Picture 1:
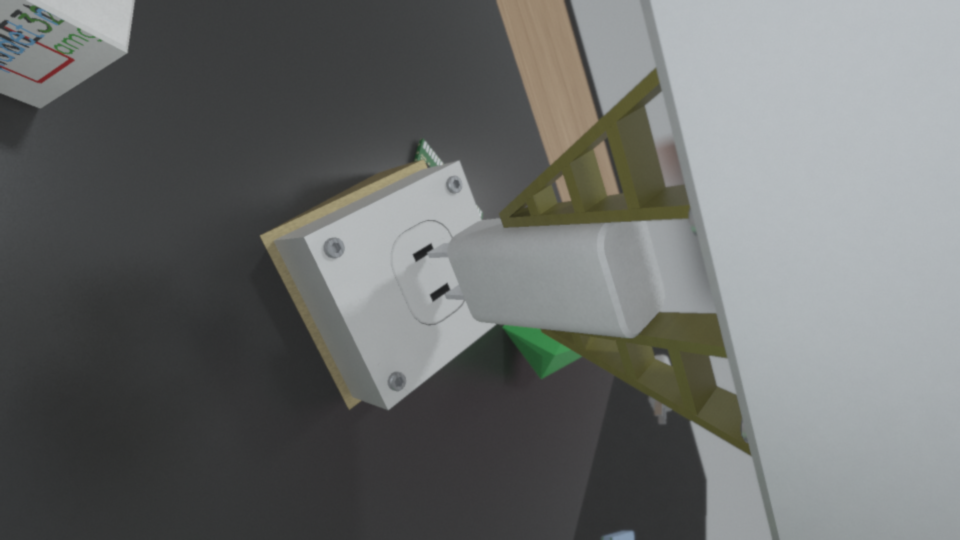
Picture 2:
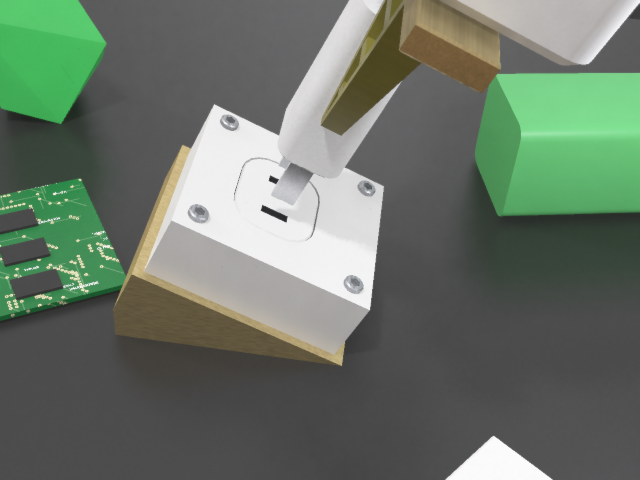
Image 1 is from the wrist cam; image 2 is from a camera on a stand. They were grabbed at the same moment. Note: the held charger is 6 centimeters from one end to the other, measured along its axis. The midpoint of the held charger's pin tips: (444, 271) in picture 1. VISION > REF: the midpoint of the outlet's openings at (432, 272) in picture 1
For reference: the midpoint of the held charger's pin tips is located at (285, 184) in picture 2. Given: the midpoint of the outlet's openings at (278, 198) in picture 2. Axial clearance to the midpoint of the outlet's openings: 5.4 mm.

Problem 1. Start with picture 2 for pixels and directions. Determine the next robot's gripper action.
It's lined up and straight, so slide it straight in.
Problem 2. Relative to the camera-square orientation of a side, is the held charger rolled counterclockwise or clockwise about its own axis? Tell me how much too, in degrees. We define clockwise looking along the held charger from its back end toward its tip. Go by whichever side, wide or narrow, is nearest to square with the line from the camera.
counterclockwise, 11°
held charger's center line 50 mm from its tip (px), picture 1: (592, 271)
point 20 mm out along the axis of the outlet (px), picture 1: (478, 272)
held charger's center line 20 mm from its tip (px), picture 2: (320, 128)
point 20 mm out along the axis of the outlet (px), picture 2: (311, 144)
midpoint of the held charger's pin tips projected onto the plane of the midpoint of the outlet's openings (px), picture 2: (276, 198)
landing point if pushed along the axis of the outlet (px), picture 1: (432, 271)
